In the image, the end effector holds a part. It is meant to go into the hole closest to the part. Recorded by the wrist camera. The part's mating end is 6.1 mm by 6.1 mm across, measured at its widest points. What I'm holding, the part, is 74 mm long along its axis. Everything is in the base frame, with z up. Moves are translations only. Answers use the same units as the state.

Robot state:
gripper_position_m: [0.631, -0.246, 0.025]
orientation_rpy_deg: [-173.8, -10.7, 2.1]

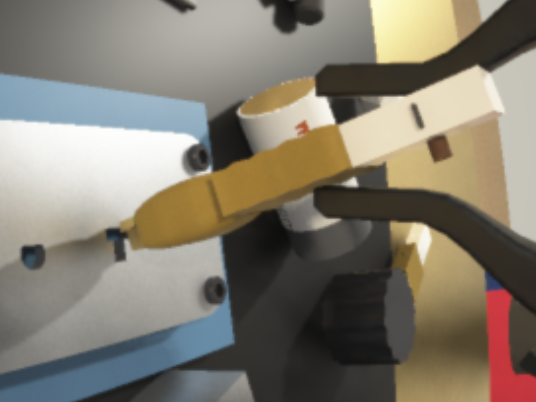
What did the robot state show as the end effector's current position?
[0.631, -0.246, 0.025]
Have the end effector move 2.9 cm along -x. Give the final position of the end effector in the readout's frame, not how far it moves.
[0.602, -0.246, 0.025]
